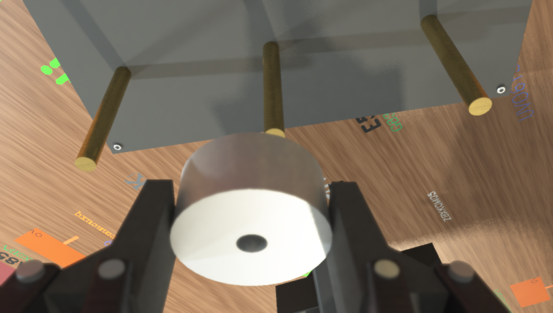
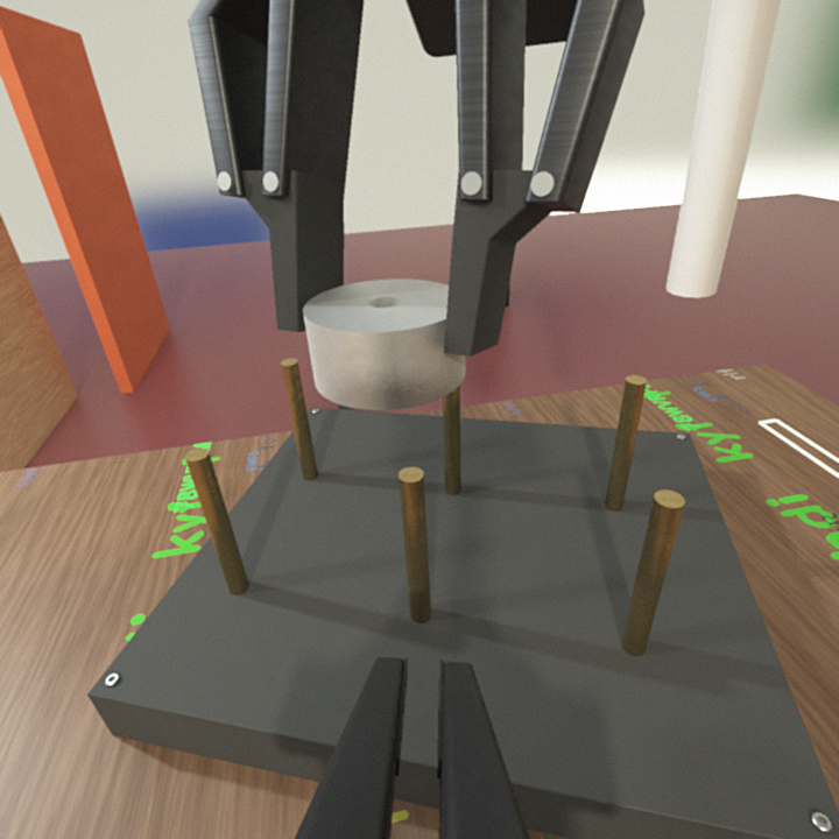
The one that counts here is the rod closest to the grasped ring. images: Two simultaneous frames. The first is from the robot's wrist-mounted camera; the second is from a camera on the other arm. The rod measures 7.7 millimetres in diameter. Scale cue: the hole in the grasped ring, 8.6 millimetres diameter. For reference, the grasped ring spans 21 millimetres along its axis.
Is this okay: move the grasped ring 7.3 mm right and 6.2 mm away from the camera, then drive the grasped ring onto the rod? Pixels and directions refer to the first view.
Yes. It's already straight, so go ahead.
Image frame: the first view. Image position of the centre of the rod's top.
(274, 136)
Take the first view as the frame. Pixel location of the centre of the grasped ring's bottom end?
(252, 185)
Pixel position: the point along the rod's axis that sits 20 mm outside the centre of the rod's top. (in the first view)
(275, 176)
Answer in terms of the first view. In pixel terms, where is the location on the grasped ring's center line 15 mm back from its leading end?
(252, 225)
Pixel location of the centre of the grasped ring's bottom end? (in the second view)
(390, 373)
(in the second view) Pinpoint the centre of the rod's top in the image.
(411, 474)
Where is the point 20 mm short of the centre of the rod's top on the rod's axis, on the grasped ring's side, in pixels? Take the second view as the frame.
(407, 417)
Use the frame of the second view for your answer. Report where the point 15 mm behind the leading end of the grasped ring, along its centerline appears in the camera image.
(386, 323)
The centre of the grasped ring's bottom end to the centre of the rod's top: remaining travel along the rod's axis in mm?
29.7 mm
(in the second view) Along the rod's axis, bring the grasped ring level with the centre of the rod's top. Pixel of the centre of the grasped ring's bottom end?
(397, 458)
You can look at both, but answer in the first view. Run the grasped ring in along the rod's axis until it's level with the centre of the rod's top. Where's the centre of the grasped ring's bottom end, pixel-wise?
(253, 123)
